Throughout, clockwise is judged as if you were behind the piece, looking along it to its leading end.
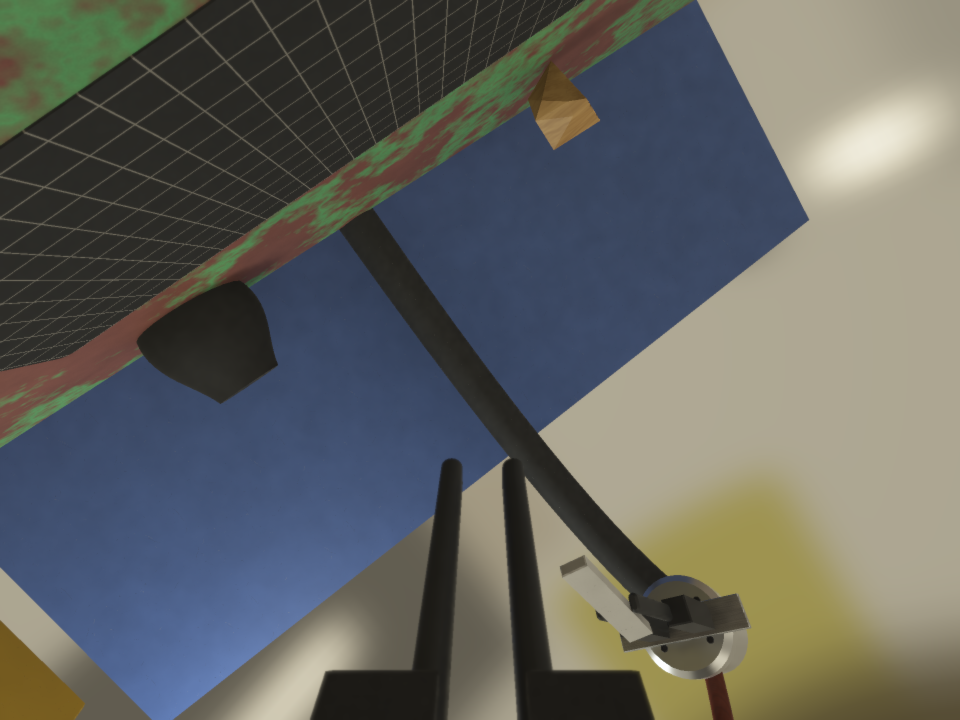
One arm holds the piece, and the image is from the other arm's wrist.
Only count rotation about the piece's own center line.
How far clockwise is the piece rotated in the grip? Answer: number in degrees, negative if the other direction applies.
+10

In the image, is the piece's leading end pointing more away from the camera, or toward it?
toward
